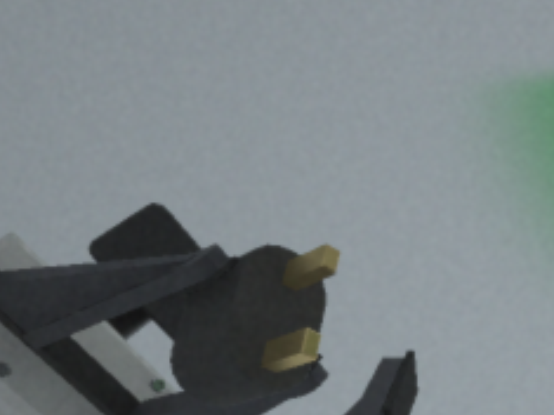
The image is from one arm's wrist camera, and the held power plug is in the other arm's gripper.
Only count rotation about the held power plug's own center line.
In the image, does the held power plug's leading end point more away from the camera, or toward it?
toward
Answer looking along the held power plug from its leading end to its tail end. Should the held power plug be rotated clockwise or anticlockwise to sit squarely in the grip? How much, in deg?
clockwise, 27°
